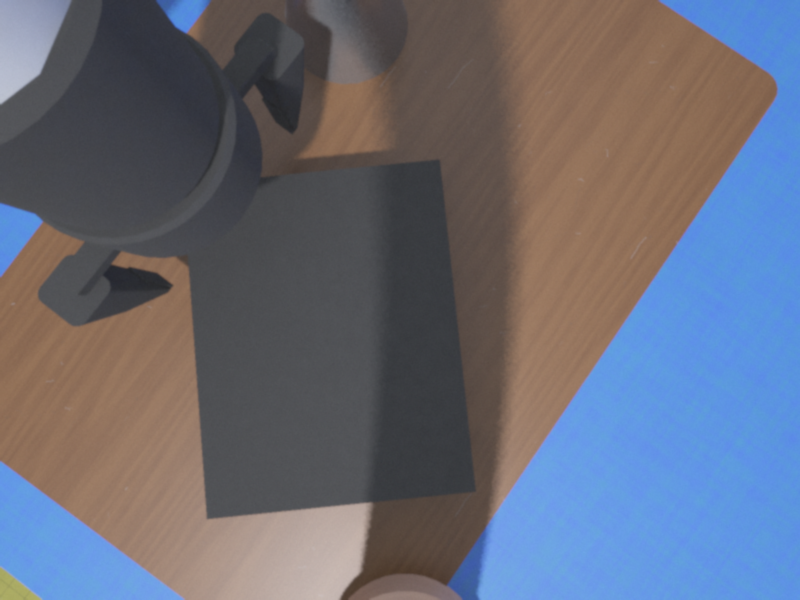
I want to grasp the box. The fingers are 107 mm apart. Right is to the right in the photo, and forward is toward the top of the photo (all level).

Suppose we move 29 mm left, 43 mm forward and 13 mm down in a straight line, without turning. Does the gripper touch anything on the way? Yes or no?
No
